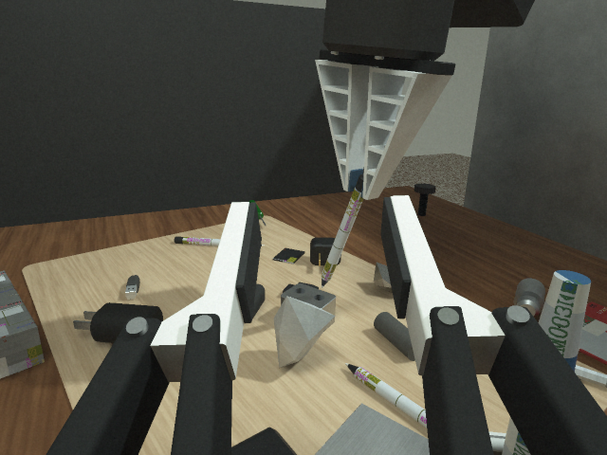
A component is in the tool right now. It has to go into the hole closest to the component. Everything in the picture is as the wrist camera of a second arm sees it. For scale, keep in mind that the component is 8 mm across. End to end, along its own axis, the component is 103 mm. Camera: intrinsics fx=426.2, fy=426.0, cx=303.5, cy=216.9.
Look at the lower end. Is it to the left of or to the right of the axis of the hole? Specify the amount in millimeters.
right, 2.0 mm
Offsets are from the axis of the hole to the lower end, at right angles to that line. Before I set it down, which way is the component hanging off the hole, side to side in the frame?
Right
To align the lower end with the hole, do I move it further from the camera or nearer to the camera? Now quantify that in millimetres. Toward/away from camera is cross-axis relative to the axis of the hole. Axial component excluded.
nearer, 1.7 mm
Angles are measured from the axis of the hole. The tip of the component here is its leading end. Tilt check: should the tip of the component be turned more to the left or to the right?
right
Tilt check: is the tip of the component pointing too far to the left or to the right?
left
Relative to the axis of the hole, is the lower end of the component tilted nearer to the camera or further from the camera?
further
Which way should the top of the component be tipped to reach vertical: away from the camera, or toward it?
away
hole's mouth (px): x=319, y=297
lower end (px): x=322, y=287
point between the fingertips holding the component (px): x=360, y=193
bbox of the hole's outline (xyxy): [313, 294, 324, 300]
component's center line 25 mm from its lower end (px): x=331, y=264
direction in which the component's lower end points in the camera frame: [-0.24, 0.78, 0.58]
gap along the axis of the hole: 7.9 mm
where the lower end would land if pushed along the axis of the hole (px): x=321, y=296
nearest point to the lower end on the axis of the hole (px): x=319, y=288
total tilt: 22°
